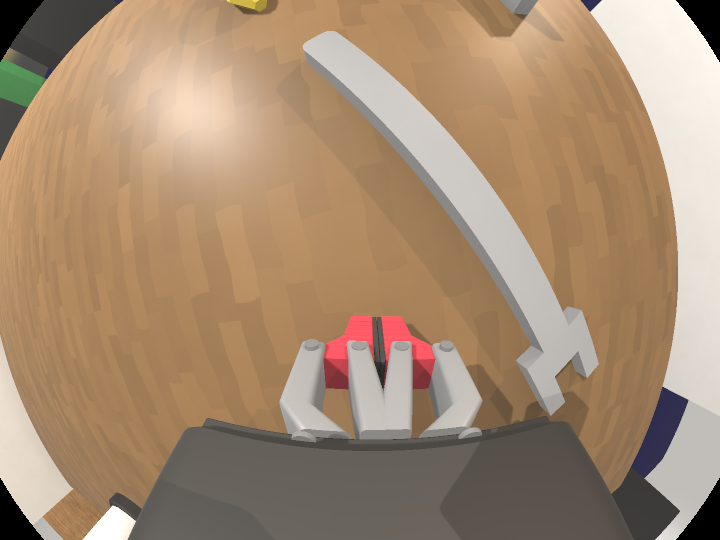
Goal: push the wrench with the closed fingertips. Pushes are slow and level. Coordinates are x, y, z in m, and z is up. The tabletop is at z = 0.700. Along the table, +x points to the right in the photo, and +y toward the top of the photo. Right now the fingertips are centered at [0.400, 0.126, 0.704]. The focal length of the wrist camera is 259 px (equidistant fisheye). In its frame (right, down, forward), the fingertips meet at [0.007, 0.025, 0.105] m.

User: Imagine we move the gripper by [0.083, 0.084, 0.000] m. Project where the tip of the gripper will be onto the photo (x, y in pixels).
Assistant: [539, 152]

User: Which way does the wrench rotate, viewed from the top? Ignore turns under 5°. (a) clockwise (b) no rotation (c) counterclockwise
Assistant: a

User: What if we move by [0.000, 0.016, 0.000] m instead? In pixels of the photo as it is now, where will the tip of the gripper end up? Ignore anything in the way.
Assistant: [376, 291]

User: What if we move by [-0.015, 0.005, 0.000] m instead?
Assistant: [338, 318]
